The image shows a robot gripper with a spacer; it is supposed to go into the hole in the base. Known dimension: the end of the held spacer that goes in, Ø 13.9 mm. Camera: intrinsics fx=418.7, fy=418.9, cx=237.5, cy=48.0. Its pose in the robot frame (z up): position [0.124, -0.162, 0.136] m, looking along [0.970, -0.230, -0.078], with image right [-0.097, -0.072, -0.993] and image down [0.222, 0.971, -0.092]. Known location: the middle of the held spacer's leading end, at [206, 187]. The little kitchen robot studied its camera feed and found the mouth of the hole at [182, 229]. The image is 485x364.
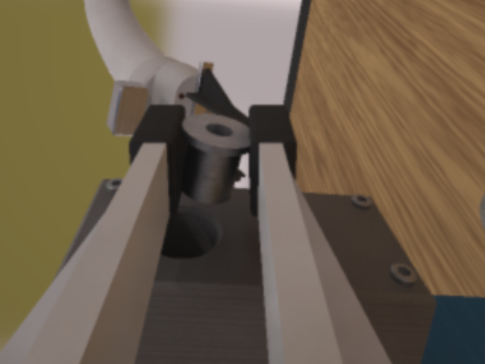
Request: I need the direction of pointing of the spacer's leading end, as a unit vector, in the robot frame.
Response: [0.44, 0.89, 0.12]
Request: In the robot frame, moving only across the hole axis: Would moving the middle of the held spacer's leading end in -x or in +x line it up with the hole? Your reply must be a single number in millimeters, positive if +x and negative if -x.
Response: -5.3
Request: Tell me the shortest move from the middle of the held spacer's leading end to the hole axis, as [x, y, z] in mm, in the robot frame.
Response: [-5.3, 2.7, 4.9]
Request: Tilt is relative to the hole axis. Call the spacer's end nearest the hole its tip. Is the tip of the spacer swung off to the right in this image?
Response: No.
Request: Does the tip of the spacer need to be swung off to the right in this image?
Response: Yes.
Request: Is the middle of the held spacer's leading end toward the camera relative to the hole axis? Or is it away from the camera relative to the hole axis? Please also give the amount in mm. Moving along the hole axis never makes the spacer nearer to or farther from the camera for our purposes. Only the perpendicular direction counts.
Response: Away, 6.0 mm
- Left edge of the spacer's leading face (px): [179, 183]
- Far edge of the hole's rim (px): [185, 207]
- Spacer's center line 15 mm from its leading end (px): [218, 134]
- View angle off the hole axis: 53°
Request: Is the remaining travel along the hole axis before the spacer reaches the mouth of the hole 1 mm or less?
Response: No
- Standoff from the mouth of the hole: 8.3 mm
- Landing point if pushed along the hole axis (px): [203, 215]
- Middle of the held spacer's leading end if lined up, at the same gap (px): [185, 200]
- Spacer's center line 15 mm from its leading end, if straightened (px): [211, 134]
